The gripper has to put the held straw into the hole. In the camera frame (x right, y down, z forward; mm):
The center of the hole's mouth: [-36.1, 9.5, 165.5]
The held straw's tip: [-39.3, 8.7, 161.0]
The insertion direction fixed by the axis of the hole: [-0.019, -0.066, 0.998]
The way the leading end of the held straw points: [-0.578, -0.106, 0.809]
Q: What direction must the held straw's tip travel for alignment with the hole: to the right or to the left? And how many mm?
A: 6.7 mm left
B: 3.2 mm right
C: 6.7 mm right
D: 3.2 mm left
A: B
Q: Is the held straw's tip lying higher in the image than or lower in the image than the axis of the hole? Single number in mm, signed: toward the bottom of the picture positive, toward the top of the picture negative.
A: -1.1
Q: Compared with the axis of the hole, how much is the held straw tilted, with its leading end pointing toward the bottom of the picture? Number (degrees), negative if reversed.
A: -3
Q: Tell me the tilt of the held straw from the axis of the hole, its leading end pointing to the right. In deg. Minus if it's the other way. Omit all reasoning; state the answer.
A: -34
